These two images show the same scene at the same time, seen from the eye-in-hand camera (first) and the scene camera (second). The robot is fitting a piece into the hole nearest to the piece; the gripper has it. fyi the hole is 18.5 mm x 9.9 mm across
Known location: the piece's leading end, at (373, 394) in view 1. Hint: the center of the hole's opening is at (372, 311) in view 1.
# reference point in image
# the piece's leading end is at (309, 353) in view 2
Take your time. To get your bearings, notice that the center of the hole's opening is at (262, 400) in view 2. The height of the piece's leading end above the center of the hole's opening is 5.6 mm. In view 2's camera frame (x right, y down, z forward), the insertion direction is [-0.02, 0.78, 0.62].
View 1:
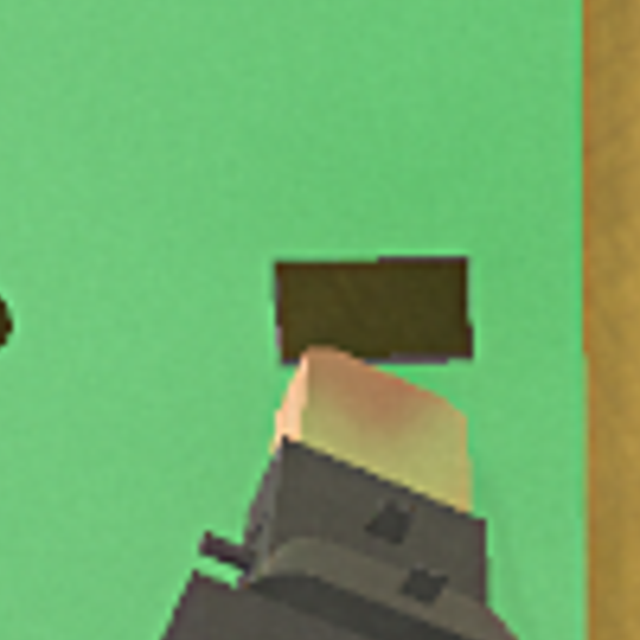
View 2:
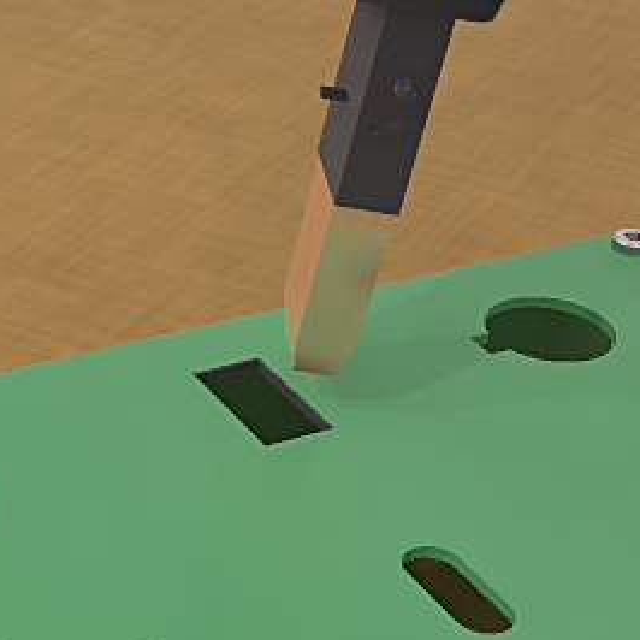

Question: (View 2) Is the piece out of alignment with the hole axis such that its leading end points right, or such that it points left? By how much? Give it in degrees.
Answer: 7 degrees left
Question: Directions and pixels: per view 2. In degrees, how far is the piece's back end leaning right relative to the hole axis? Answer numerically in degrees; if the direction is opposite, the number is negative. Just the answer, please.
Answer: 7
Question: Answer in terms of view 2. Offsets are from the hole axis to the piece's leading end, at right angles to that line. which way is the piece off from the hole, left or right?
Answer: right
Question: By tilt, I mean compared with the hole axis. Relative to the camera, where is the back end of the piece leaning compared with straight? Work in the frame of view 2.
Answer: Away from the camera
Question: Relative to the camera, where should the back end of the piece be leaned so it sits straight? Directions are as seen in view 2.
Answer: Toward the camera
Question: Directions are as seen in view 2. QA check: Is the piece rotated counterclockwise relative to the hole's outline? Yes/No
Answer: No
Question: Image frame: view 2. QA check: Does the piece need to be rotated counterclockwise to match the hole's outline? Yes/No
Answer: Yes
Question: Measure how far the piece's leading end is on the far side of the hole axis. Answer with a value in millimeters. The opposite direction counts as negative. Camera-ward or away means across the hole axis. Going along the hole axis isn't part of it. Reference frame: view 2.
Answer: 4
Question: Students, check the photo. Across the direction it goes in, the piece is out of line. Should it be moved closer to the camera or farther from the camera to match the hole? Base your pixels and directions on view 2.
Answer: Closer
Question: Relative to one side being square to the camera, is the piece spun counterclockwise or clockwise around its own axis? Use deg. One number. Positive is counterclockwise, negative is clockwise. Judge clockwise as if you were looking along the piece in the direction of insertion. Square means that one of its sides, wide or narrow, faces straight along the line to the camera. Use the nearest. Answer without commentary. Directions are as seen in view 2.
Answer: 12
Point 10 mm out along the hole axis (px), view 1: (368, 339)
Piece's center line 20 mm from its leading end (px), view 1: (368, 493)
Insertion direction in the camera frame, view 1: [-0.01, -0.45, 0.90]
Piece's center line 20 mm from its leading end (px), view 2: (348, 211)
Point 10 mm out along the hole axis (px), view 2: (270, 334)
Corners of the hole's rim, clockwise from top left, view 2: (195, 373), (258, 358), (331, 427), (266, 444)
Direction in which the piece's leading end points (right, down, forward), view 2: [-0.15, 0.82, 0.55]
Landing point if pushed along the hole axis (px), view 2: (304, 389)
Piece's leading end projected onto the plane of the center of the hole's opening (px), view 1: (375, 378)
